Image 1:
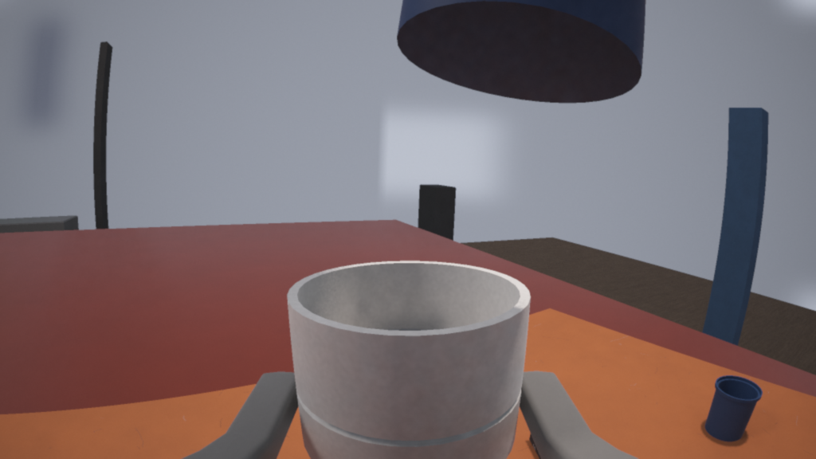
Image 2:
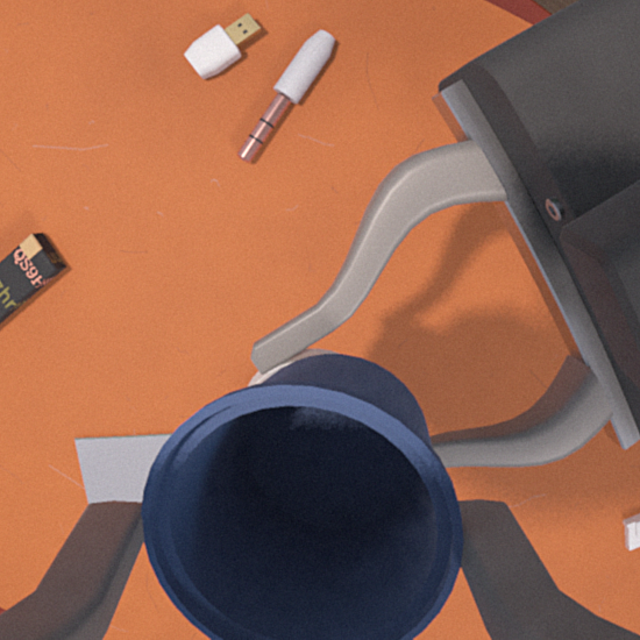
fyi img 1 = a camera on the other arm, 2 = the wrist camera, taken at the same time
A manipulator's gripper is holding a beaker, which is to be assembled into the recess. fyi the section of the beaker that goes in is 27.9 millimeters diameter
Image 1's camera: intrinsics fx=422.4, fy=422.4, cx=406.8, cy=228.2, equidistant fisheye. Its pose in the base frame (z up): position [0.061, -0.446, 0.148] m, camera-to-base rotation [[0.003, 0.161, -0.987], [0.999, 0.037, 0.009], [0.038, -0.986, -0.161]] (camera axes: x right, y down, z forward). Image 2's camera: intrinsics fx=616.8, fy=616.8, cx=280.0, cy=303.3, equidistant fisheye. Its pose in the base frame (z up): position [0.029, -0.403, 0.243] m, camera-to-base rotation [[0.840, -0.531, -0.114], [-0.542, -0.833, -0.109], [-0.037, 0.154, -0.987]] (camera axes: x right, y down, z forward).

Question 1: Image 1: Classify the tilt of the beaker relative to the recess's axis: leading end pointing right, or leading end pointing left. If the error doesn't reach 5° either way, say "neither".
left

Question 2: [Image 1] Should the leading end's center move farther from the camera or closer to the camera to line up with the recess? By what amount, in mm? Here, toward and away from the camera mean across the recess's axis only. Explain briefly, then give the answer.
Image 1: leading end at (518, 63), recess at (408, 288)
Image 2: leading end at (334, 446), recess at (314, 459)
Let g be the gap along the axis, d the offset away from image 1's camera, and s the offset to the right in image 1
s ≈ 13.5 mm
In image 1 it looks 24.7 mm out along the axis: 0.96 g + 0.29 d - 0.03 s = 24.7
In image 2 it looks 2.9 mm across the axis (right is positive): -0.93 d - 0.36 s = 2.9
Solving: g = 28.7 mm, d = -8.3 mm
Answer: 8.3 mm farther

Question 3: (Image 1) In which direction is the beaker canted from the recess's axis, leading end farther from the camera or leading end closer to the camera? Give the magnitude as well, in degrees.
7° closer

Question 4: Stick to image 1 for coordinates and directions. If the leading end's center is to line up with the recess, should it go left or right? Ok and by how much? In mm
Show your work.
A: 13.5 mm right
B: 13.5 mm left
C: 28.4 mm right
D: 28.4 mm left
Leading end at (518, 63), recess at (408, 288)
Gap along the axis ≈ 28.8 mm
Pushed straight in, it lands at (513, 311)
Its miss has a component of 104.9 px right
Scale that way ≈ 7.77 px/mm
Offset = 104.9 / 7.77 = 13.5 mm
Answer: B
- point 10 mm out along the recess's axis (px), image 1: (408, 216)
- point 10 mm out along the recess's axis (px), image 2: (316, 482)
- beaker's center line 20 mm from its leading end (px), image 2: (312, 501)
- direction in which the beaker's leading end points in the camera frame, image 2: [0.21, -0.10, 0.97]
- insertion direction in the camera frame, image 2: [0.02, -0.19, 0.98]
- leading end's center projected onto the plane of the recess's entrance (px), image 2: (325, 384)
